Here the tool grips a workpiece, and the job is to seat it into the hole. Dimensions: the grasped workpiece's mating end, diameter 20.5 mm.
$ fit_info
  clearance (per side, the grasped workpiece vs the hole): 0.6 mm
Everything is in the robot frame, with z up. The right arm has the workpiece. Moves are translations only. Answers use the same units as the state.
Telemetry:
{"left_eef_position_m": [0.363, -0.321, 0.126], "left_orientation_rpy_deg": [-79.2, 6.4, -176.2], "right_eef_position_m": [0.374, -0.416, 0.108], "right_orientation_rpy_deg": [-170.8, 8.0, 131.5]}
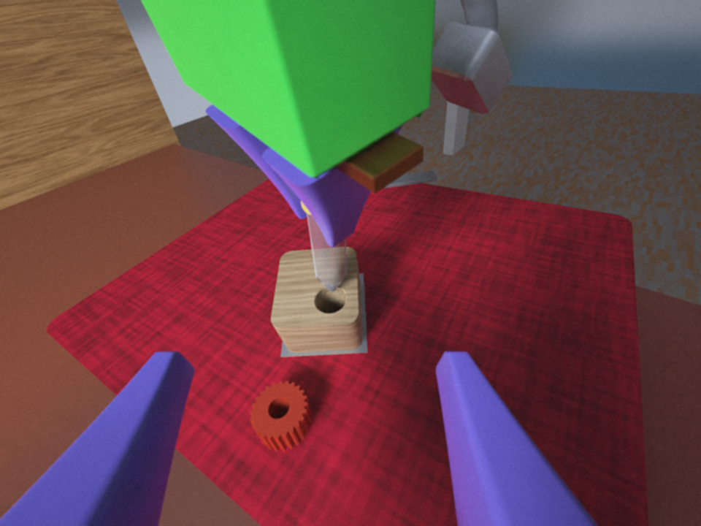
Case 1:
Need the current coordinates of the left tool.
[0.363, -0.321, 0.126]
